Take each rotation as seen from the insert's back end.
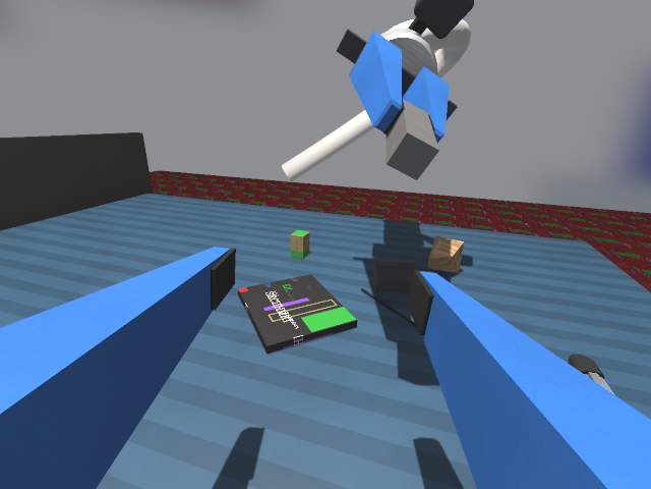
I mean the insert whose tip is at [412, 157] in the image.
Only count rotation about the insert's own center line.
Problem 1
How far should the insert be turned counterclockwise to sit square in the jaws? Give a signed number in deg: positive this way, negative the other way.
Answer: 4
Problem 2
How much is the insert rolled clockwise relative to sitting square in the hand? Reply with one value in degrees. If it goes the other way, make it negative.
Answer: 4
